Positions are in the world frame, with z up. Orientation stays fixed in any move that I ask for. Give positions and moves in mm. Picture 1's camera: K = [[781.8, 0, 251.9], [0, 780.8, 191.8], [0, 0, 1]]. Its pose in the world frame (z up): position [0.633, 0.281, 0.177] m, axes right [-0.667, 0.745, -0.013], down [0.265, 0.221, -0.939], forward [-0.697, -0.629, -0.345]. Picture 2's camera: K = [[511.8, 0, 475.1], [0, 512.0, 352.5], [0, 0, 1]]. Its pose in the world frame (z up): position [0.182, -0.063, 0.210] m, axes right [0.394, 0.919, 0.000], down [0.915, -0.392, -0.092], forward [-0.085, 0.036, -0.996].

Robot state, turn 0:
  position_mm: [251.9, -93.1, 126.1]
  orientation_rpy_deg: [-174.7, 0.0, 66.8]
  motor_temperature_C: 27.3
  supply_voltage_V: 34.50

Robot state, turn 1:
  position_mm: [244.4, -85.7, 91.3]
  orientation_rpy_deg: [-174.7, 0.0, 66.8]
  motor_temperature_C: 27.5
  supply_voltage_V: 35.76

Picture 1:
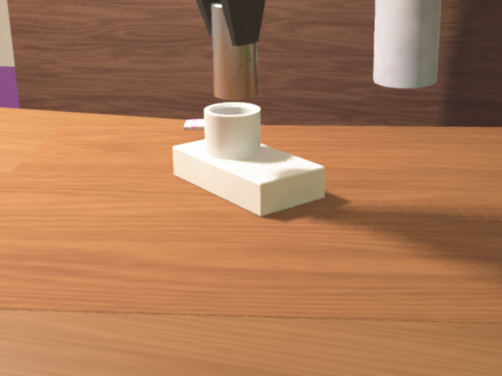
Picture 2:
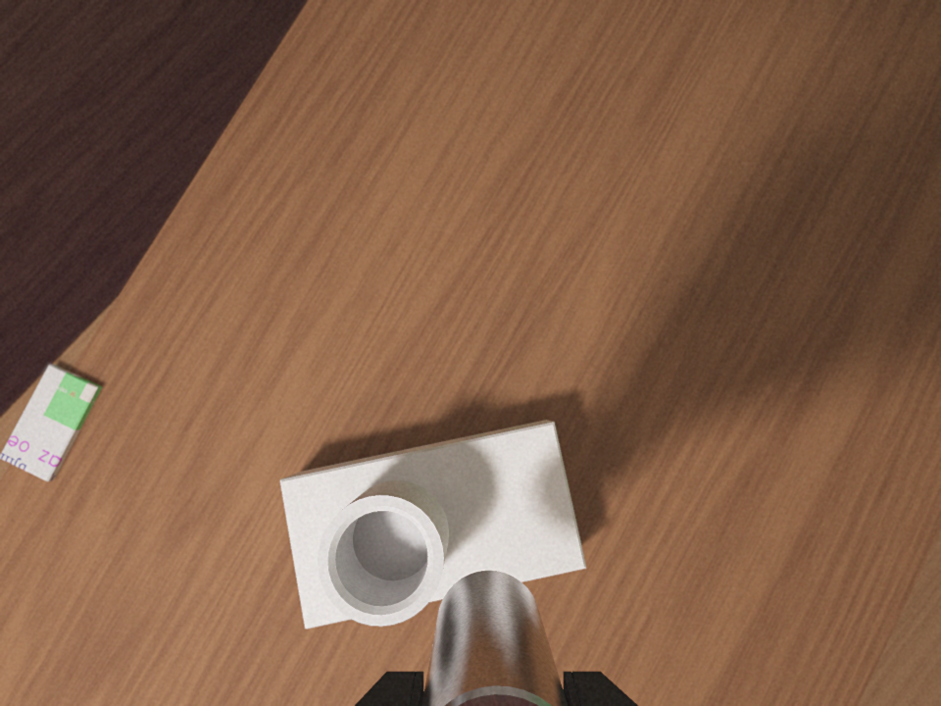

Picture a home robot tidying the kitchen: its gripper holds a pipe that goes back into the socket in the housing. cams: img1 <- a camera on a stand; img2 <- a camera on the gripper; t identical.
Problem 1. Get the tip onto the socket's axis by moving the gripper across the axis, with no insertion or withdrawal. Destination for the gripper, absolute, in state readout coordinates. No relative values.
[219.2, -113.6, 91.3]
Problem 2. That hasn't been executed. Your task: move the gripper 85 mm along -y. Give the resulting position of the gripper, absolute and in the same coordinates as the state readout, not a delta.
[244.4, -170.7, 91.3]
